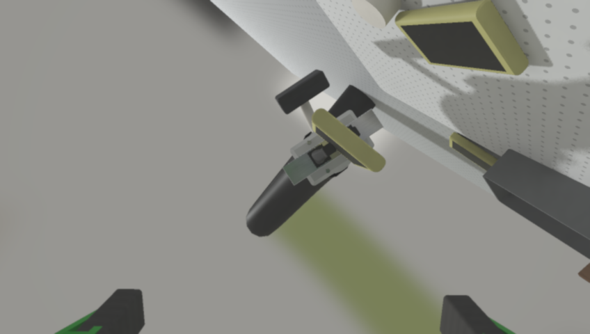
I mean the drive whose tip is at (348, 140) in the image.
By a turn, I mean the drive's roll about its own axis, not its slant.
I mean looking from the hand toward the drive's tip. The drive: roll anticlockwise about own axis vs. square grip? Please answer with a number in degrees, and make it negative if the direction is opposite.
-17
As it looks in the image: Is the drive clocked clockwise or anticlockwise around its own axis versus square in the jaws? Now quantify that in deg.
17° anticlockwise
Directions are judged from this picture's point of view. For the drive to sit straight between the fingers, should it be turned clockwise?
Yes
